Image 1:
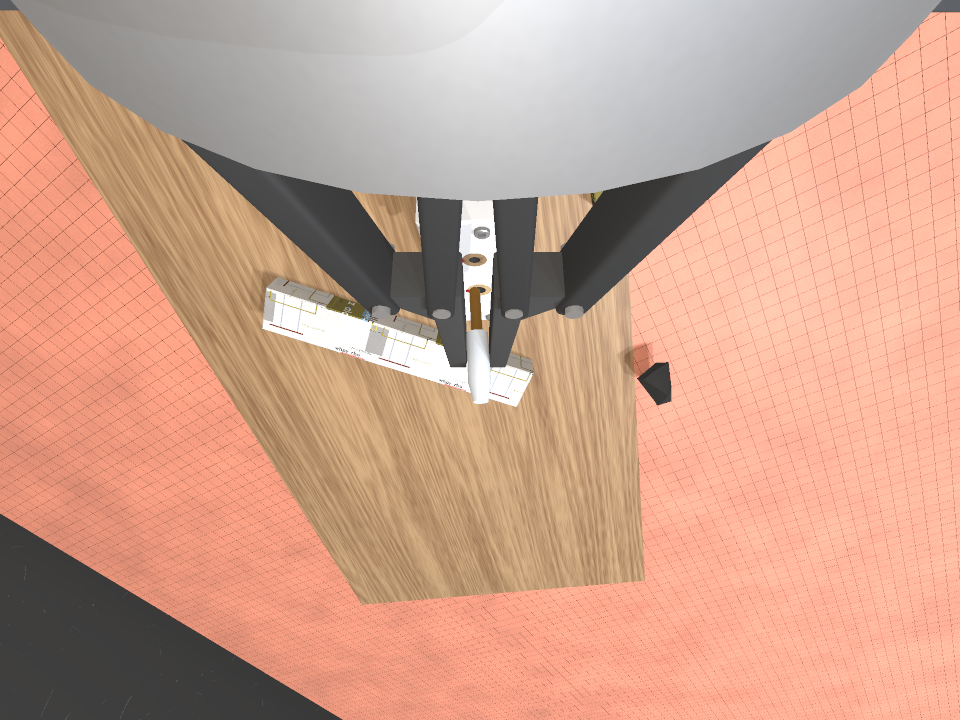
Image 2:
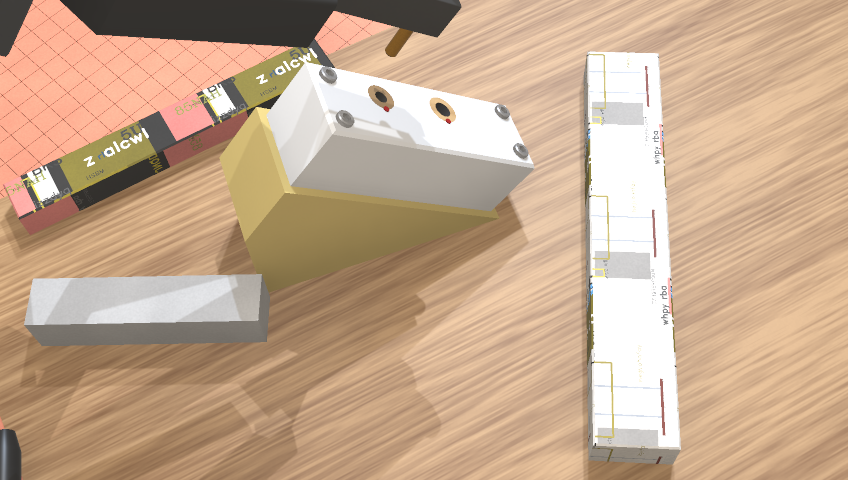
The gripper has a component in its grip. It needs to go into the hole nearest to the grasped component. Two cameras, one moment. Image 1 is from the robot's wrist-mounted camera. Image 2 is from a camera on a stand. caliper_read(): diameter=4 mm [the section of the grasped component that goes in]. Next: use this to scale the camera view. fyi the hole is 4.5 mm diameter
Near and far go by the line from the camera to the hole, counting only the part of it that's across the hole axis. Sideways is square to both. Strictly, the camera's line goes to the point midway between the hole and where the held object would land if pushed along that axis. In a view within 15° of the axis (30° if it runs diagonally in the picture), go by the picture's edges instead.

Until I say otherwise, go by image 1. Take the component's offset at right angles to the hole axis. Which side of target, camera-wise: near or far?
Near.
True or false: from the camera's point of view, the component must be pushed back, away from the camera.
True
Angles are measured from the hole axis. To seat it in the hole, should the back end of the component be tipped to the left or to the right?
left
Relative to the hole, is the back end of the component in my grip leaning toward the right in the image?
Yes
